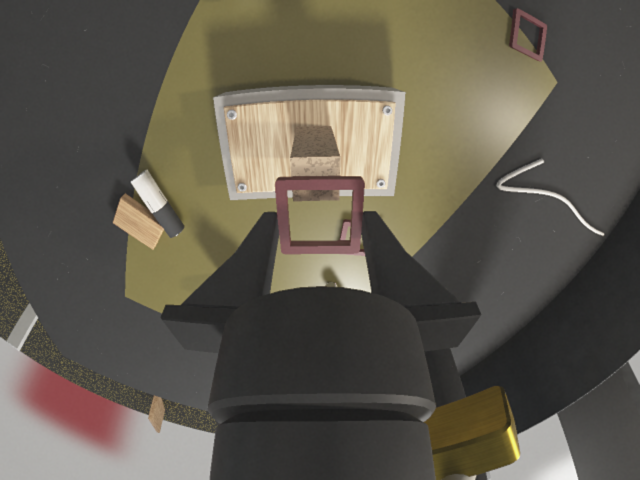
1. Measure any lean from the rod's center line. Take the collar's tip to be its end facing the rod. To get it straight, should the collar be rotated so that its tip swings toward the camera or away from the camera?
Toward the camera

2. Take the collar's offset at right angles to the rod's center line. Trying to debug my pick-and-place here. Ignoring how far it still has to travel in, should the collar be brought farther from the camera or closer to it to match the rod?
Closer

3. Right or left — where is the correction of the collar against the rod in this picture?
Left

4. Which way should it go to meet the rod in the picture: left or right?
Left

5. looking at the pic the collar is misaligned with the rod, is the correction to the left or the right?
to the left
